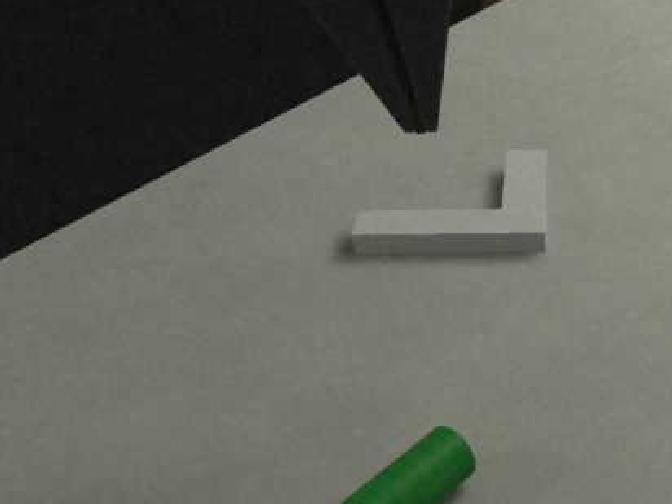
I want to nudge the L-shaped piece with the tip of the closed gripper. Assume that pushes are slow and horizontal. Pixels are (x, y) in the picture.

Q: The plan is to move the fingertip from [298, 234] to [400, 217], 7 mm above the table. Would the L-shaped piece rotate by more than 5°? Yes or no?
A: No
